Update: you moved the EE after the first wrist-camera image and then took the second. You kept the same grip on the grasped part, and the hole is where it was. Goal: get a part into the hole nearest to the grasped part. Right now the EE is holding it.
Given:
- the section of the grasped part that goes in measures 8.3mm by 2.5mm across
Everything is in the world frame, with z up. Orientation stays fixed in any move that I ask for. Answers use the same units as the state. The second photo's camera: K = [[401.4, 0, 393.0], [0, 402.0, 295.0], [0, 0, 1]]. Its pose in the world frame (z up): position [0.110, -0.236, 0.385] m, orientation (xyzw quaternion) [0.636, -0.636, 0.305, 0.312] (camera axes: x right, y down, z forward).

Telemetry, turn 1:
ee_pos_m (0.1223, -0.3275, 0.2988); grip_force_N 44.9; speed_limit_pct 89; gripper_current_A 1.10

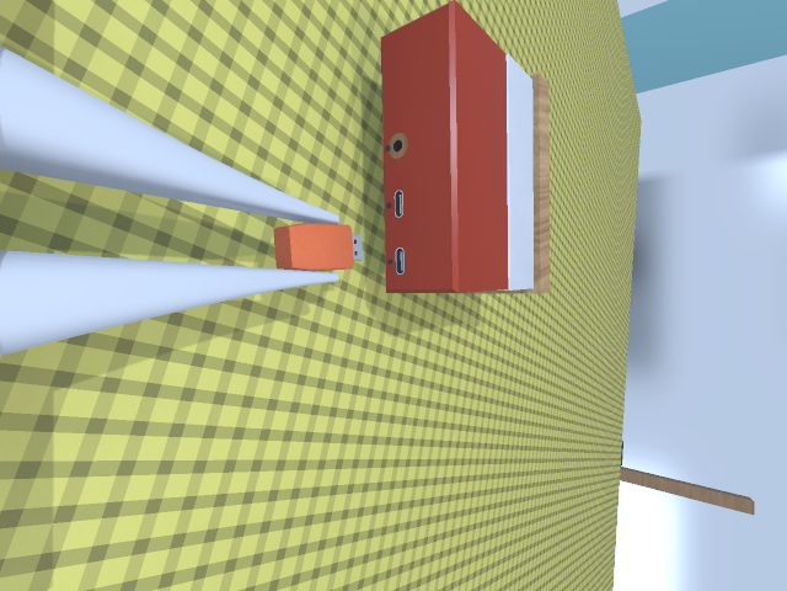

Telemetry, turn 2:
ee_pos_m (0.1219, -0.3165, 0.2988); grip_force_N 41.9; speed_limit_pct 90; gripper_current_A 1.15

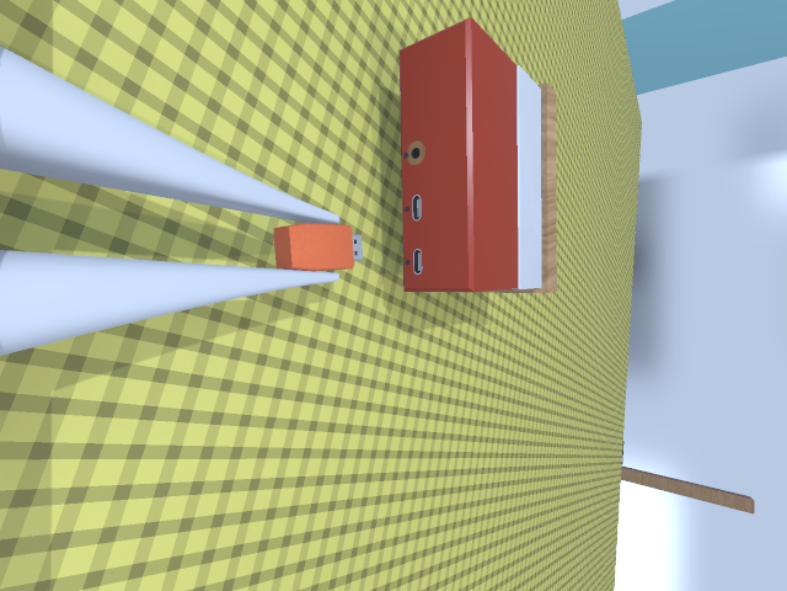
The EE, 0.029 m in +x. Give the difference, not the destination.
(0.0290, 0.0000, 0.0000)
